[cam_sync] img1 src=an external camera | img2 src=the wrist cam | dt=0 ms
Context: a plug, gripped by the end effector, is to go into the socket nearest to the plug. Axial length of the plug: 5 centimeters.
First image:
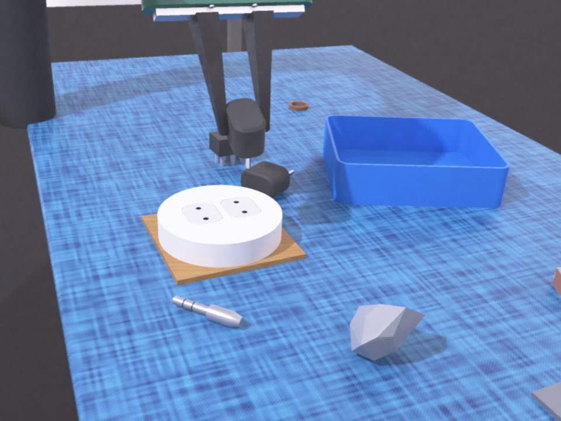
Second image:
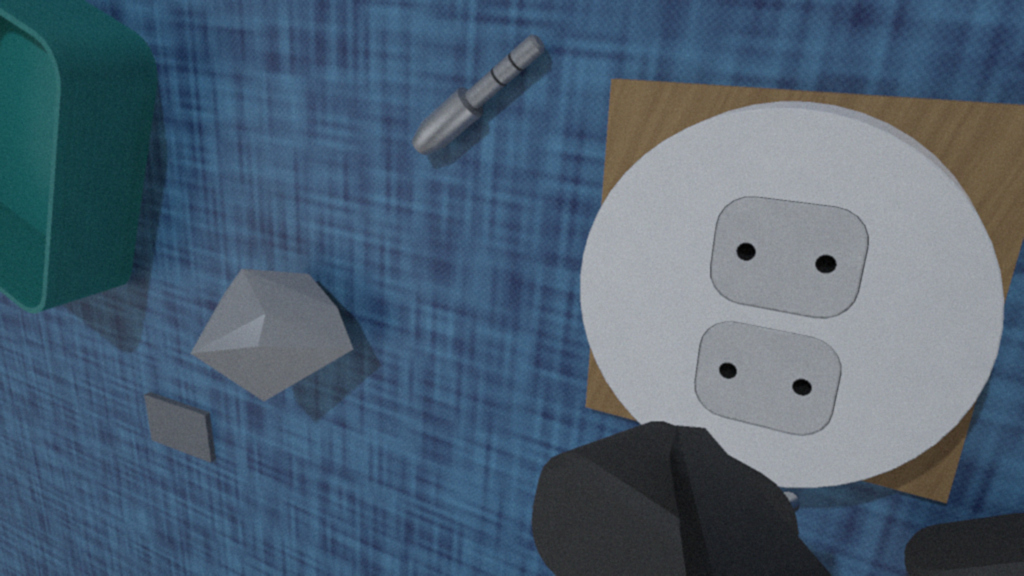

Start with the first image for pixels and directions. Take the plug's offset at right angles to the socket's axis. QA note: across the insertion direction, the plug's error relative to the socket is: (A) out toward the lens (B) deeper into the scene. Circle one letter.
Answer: B

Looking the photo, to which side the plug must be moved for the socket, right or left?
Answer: Left

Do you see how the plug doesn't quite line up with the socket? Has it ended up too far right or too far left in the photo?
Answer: It's ended up too far right.

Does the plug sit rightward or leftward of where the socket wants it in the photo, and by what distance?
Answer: Rightward, 2.7 mm

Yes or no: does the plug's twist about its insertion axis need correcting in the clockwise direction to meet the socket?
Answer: No

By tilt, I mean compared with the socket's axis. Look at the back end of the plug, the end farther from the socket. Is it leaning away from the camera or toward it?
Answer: Toward it

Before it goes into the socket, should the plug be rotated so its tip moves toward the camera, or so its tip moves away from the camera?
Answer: It should be rotated so its tip moves toward the camera.

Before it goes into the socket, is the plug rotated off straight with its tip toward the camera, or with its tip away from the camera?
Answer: It's rotated with its tip away from the camera.
